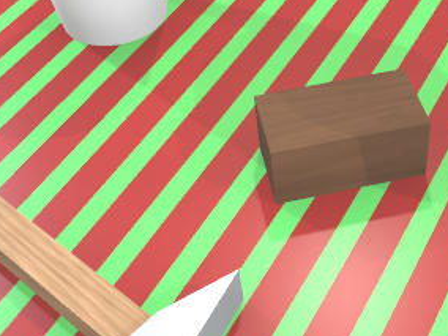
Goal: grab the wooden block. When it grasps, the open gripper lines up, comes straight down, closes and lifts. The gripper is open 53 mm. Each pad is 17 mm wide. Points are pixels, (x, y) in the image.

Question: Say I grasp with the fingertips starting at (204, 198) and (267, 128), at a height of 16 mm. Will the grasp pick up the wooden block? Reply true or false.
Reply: false
